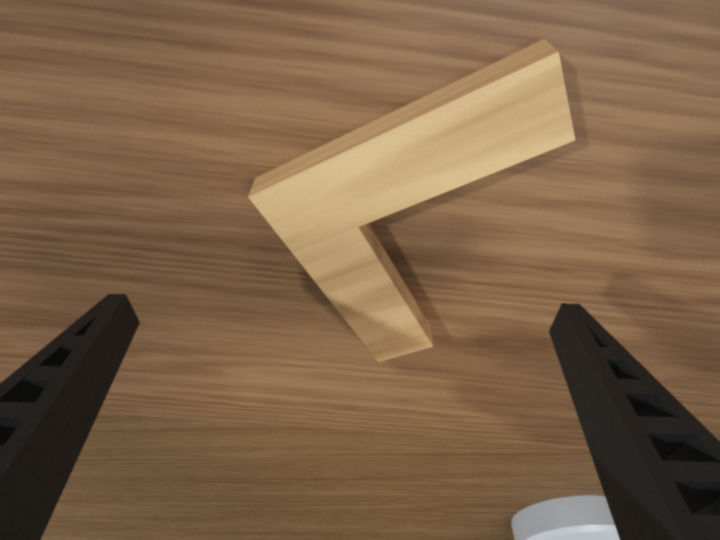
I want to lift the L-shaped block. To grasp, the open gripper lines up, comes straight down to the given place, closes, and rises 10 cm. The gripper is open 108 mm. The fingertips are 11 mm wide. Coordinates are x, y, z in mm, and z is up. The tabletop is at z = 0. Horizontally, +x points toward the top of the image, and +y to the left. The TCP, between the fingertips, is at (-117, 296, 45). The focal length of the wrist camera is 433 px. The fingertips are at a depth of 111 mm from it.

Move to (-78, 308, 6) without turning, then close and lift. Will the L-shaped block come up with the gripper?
No.
